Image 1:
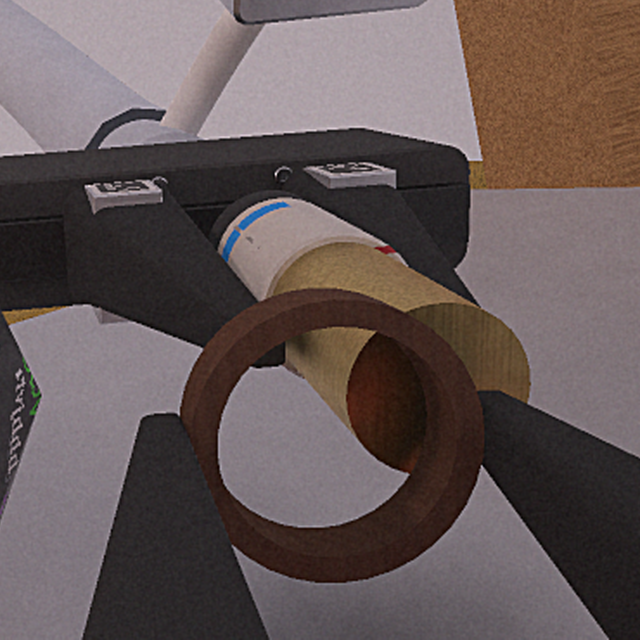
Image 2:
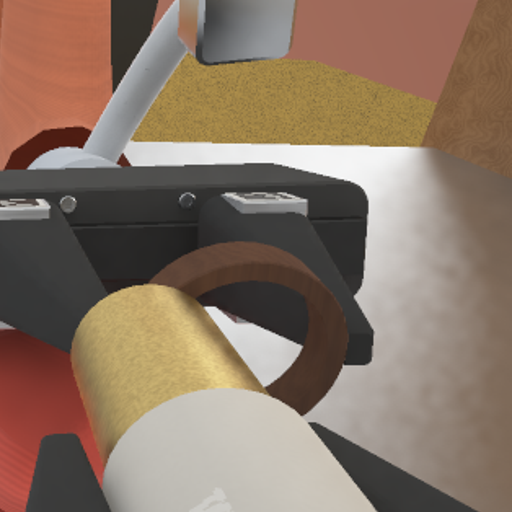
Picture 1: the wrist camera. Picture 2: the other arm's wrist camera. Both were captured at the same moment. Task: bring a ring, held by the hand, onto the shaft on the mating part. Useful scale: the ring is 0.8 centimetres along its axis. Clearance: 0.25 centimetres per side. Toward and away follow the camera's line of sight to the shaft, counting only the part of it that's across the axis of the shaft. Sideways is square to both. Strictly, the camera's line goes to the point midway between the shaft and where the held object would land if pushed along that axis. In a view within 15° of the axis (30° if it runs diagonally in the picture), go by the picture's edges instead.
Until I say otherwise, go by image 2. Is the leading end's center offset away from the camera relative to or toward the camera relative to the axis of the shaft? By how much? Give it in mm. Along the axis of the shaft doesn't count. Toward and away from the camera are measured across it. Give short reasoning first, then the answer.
Image 2: leading end at (240, 357), shaft at (144, 352)
Image 1: leading end at (315, 422), shaft at (438, 391)
Let g be the gap along the axis, d the offset away from image 2's camera, and s the offset to the right in image 2
s ≈ 13.7 mm
In image 2 it looks -7.9 mm out along the axis: 0.5 g - 0.86 d + 0.08 s = -7.9
In image 1 it looks -8.4 mm out along the axis: 0.55 g + 0.16 d - 0.82 s = -8.4
Solving: g = 1.8 mm, d = 11.5 mm
So: away, 11.5 mm
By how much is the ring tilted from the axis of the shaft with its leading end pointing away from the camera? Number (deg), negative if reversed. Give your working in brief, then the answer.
Leading end at (240, 357)
10 mm back along its center line: (222, 328)
If it were straight, that would be at (222, 332)
The difference has a component of 3.5 px toward the camera
At about 4.68 px/mm, that's 3.5 / 4.68 = 0.7 mm
Its back end leans asin(0.7 / 10) = 4° that way, so its leading end points away from the camera
So: 4
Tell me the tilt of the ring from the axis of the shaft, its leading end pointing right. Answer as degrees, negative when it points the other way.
-3
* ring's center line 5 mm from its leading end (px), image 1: (328, 434)
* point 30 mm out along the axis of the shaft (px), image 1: (575, 503)
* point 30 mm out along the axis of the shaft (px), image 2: (110, 286)
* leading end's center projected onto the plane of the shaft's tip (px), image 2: (244, 361)
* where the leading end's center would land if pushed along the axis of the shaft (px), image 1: (311, 416)
